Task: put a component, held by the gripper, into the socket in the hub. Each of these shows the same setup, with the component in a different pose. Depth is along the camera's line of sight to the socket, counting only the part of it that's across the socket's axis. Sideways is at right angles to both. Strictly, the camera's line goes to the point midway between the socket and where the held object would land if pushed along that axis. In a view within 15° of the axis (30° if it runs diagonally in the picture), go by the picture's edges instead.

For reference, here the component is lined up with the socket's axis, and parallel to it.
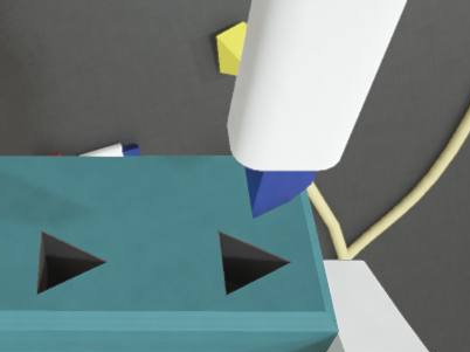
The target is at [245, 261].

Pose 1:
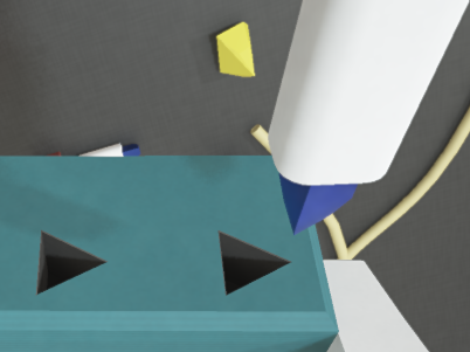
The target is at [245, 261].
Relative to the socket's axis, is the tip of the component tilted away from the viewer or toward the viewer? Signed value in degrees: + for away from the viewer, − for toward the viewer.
-2
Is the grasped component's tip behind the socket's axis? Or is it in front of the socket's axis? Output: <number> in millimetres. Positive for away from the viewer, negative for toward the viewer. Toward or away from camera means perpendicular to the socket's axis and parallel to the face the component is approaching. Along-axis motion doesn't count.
-0.7
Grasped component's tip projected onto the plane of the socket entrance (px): [278, 277]

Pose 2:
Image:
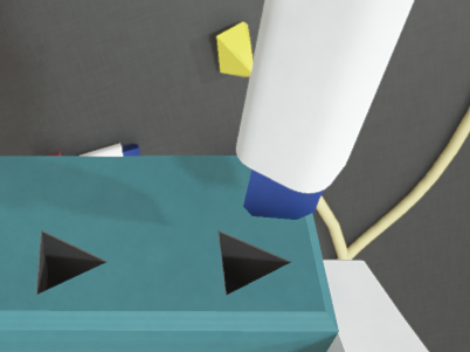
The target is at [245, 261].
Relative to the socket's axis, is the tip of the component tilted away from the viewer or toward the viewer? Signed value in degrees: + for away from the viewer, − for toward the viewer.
+2
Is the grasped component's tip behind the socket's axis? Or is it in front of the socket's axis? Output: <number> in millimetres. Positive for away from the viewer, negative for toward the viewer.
+3.2
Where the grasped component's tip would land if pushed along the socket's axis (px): [261, 246]

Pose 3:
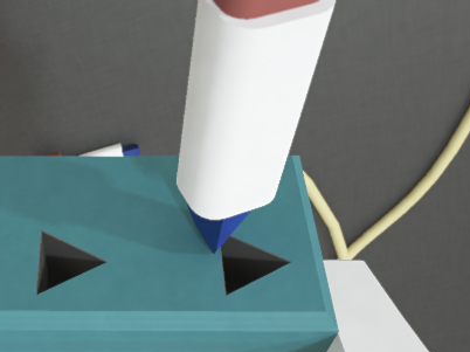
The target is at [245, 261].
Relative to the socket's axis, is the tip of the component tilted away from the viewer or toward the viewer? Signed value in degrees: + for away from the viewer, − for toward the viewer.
-1
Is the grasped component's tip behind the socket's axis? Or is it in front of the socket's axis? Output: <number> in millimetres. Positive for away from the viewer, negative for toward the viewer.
+2.7
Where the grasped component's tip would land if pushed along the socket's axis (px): [214, 237]

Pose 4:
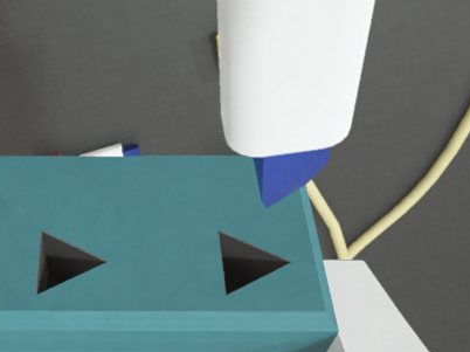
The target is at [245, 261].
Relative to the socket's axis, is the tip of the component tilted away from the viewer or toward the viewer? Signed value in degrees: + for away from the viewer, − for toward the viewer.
+4
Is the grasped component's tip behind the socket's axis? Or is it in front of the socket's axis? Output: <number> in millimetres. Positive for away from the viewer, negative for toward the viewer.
-2.5
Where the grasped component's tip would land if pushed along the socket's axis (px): [248, 279]

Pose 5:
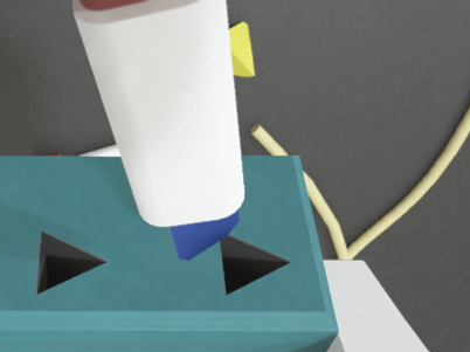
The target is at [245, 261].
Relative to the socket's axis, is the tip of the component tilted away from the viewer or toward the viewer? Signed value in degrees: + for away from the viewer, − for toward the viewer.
+6
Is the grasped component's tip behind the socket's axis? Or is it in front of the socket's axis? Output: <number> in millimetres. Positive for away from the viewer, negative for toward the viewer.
-4.3
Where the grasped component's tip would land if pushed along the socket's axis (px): [193, 277]

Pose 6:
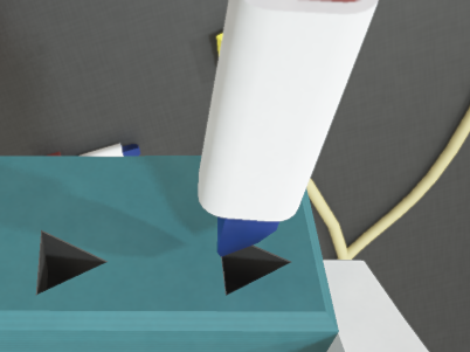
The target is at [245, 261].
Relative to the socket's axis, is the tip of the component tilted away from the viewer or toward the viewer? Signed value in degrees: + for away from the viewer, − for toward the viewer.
0
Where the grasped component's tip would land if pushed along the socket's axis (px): [227, 261]

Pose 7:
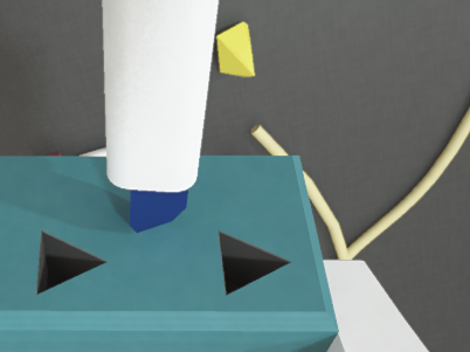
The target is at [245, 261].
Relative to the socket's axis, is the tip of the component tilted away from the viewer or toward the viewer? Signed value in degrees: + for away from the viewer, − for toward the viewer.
-4
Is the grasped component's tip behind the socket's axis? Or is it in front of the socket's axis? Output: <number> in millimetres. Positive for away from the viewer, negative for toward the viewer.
+3.9
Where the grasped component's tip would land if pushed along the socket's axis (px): [149, 221]
